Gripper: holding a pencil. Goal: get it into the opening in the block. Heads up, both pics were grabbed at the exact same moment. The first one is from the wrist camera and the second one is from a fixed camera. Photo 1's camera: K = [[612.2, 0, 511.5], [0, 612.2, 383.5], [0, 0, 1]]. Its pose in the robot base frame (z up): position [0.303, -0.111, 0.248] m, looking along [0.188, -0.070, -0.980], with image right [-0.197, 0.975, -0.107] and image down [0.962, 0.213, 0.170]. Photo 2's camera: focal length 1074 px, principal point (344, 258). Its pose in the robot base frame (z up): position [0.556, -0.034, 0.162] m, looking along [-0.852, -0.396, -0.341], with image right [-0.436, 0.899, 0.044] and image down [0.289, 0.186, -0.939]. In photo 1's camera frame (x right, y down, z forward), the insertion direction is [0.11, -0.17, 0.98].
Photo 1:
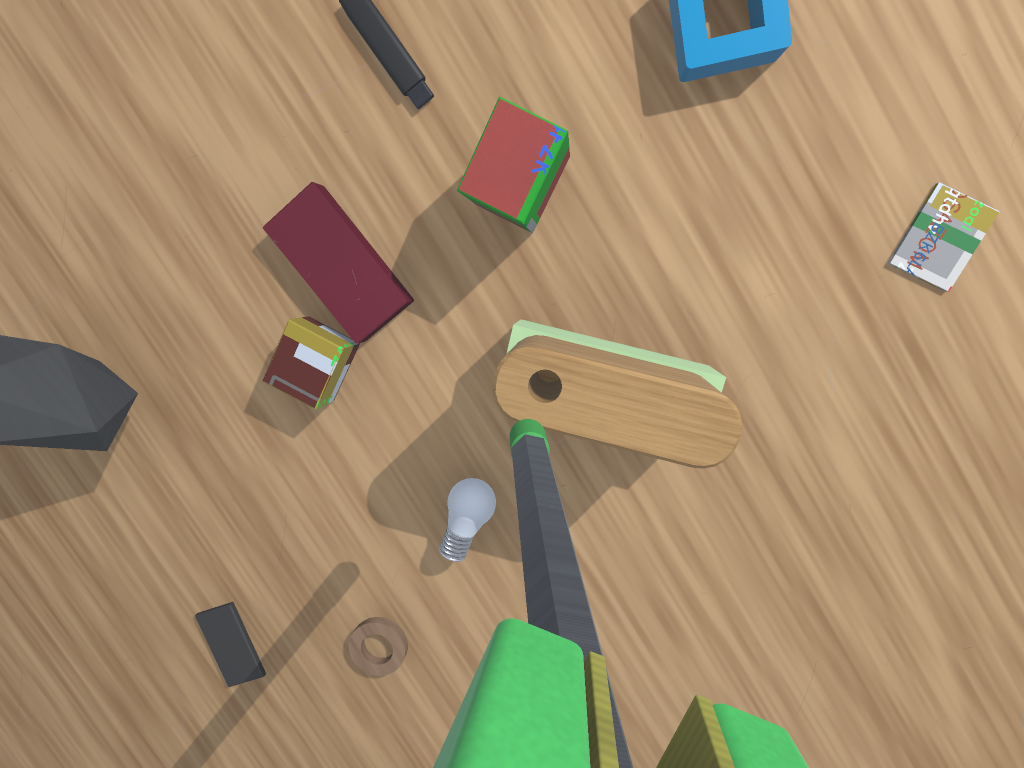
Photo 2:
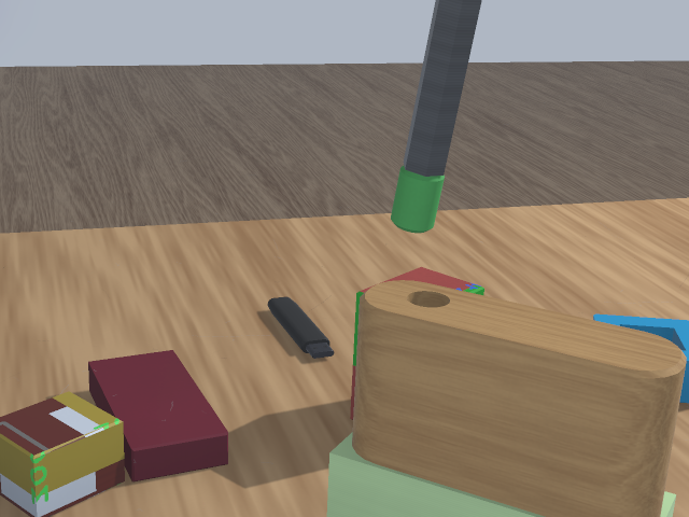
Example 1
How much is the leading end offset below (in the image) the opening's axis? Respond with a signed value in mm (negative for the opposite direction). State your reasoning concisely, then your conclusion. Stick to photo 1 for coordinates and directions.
Leading end at (527, 435), opening at (544, 386)
Gap along the axis ≈ 20.6 mm
Pushed straight in, it lands at (532, 417)
Its miss has a component of 31.7 px toward the bottom of the picture
Scale that way ≈ 3.28 px/mm
Offset = 31.7 / 3.28 = 9.7 mm
=> 9.7
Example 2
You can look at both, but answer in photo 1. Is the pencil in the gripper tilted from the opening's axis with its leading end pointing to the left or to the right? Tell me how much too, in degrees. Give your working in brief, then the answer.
Leading end at (527, 435)
50 mm back along its center line: (542, 517)
If it were straight, that would be at (505, 502)
The difference has a component of 36.9 px to the right
At about 5.3 px/mm, that's 36.9 / 5.3 = 7.0 mm
Its back end leans asin(7.0 / 50) = 8° that way, so its leading end points to the left
=> 8° left
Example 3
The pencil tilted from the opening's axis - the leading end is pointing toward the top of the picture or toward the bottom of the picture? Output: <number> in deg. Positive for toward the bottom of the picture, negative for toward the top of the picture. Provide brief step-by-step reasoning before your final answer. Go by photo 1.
Leading end at (527, 435)
50 mm back along its center line: (542, 517)
If it were straight, that would be at (505, 502)
The difference has a component of 14.8 px toward the bottom of the picture
At about 5.05 px/mm, that's 14.8 / 5.05 = 2.9 mm
Its back end leans asin(2.9 / 50) = 3° that way, so its leading end points toward the top of the picture
=> -3
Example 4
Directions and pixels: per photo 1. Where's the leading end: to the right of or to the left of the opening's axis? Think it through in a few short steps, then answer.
Leading end at (527, 435), opening at (544, 386)
Gap along the axis ≈ 20.6 mm
Pushed straight in, it lands at (532, 417)
Its miss has a component of 11.8 px to the left
Scale that way ≈ 3.34 px/mm
Offset = 11.8 / 3.34 = 3.5 mm
=> Left
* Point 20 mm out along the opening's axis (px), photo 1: (540, 399)
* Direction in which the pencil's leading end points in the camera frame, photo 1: [-0.03, -0.23, 0.97]
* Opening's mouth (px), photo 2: (428, 299)
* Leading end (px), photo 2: (411, 225)
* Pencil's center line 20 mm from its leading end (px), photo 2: (429, 139)
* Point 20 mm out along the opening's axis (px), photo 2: (434, 217)
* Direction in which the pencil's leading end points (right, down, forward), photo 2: [-0.16, 0.89, 0.42]
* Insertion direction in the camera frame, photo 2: [-0.04, 0.94, 0.34]
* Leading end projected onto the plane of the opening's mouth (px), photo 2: (405, 312)
